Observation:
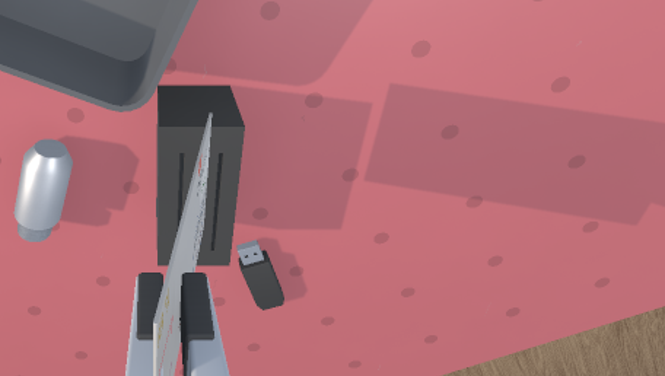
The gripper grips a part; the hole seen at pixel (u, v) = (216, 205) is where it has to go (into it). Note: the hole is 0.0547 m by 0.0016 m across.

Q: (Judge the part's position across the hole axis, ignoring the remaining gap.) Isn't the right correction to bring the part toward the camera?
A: No

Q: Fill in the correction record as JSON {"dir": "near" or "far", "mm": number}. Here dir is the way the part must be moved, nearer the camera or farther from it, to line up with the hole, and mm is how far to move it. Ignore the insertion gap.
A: {"dir": "far", "mm": 27.2}

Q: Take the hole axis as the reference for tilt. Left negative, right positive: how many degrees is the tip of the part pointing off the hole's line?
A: 14.0°

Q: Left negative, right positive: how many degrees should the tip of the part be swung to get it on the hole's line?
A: -14.0°

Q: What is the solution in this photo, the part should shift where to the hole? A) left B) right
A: B
